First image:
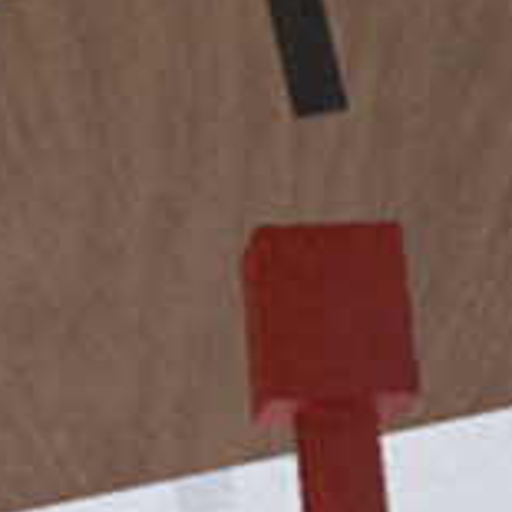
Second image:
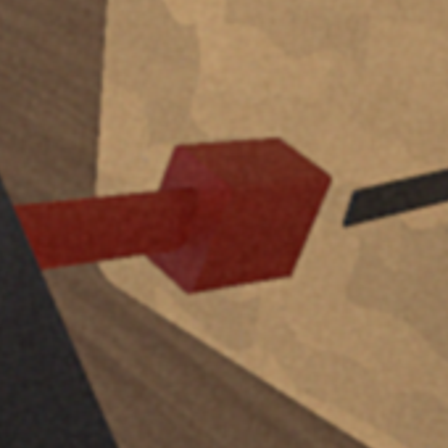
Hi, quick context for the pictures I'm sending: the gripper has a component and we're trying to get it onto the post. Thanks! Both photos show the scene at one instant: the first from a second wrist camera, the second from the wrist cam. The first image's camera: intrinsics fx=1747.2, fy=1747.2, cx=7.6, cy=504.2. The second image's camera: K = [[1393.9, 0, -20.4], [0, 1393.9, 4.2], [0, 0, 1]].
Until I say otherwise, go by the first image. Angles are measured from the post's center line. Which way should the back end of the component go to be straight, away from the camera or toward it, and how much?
Away from the camera, 5.0 degrees.

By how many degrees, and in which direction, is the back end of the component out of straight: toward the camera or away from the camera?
5.0°, toward the camera

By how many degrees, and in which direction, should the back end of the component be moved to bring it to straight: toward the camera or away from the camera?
5.0°, away from the camera

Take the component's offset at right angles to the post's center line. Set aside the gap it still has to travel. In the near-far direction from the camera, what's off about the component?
It's too near the camera.

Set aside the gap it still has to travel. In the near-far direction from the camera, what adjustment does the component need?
Move it farther from the camera.

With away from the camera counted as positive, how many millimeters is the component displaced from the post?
-1.5 mm

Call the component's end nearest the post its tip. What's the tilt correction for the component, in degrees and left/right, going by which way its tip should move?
6.7° left

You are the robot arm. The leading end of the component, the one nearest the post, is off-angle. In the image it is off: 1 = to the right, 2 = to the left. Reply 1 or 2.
1

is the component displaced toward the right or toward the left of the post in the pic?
toward the left
